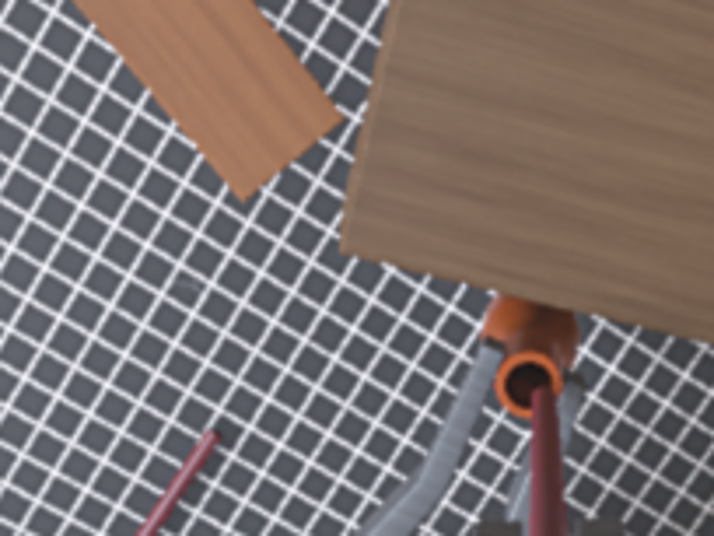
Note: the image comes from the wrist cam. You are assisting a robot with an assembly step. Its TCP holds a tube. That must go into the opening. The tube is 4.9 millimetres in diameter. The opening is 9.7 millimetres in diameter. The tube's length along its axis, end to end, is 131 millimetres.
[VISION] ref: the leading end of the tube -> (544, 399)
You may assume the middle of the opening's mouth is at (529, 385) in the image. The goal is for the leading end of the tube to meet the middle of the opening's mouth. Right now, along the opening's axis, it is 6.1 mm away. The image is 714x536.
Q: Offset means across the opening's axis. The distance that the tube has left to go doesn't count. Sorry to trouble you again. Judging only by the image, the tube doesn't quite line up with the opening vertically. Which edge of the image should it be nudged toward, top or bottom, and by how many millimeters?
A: Top, 1 mm

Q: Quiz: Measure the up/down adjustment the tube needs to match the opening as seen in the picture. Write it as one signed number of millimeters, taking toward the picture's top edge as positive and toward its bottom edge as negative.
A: +1 mm

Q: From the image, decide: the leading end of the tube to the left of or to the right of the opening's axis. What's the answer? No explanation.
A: Right

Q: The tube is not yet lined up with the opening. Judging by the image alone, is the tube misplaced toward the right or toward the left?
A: Toward the right
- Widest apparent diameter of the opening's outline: 50 px
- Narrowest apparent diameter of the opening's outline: 49 px
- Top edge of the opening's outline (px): (529, 360)
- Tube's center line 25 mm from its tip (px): (545, 428)
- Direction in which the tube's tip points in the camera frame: [0.03, -0.21, 0.98]
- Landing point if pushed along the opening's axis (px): (544, 392)
